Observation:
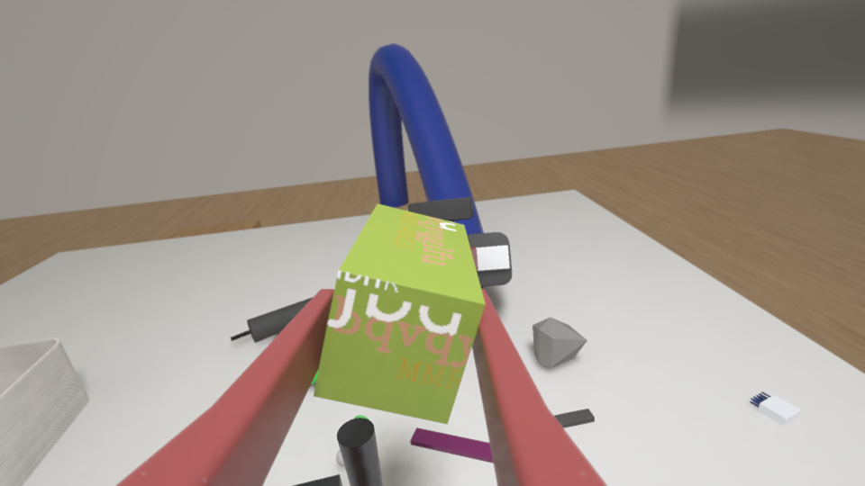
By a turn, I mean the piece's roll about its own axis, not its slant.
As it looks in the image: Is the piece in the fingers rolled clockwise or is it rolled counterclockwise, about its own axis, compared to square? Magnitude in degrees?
Clockwise, 14 degrees
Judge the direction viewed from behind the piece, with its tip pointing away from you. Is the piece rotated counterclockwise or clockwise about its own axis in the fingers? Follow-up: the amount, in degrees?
Clockwise, 14 degrees
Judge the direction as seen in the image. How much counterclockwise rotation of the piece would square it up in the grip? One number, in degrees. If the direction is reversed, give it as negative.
14
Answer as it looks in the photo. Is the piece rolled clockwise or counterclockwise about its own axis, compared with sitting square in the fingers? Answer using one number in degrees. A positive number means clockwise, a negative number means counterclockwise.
14
